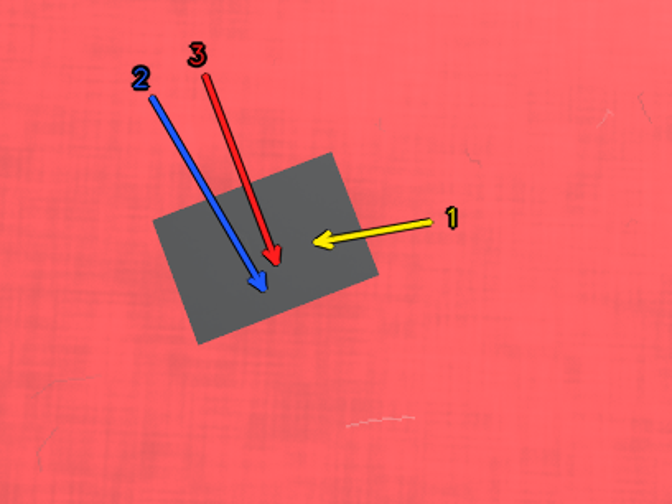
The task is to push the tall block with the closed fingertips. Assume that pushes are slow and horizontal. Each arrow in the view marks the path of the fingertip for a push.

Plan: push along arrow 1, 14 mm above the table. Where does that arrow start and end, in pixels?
From (429, 222) to (316, 242)

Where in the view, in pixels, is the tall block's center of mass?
(277, 248)

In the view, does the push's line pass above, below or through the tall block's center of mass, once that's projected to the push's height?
Through it

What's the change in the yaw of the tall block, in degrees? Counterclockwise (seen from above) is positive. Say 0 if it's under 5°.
0
